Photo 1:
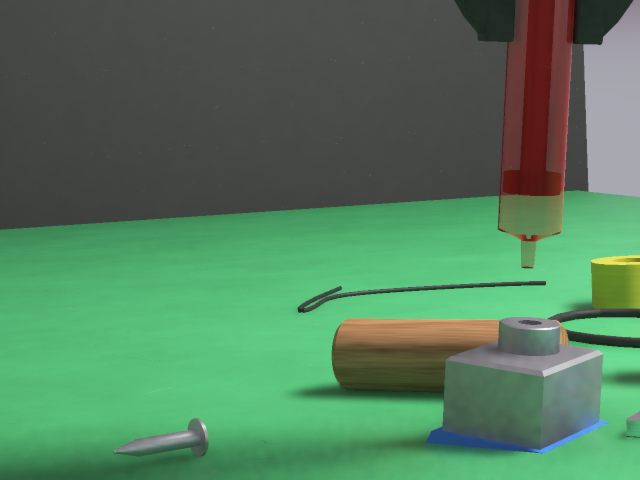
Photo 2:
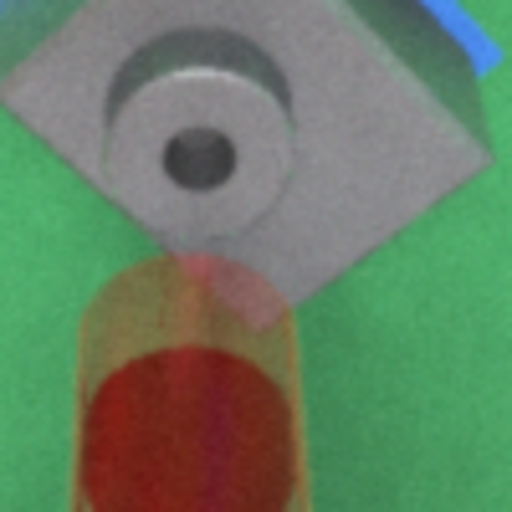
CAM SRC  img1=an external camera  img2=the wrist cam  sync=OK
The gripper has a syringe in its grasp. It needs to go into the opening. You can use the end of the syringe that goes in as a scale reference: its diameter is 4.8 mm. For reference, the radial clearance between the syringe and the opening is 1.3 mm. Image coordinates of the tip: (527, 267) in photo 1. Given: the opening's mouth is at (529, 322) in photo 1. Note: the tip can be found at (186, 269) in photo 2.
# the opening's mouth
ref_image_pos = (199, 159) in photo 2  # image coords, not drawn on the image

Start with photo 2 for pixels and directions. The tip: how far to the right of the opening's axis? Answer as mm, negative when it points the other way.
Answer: -1.5

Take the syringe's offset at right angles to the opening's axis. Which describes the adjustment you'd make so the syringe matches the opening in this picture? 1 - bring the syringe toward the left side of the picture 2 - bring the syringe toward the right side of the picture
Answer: 2

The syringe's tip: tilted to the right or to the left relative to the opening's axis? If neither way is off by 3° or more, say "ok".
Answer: ok

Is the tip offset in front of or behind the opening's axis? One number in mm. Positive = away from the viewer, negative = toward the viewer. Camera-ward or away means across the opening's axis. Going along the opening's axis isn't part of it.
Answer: 1.2

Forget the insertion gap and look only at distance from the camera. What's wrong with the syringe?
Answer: Too far from the camera.
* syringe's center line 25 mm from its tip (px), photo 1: (531, 186)
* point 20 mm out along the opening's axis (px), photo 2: (202, 279)
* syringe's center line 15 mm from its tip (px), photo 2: (187, 370)
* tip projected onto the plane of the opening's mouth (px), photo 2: (184, 170)
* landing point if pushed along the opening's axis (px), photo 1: (524, 321)
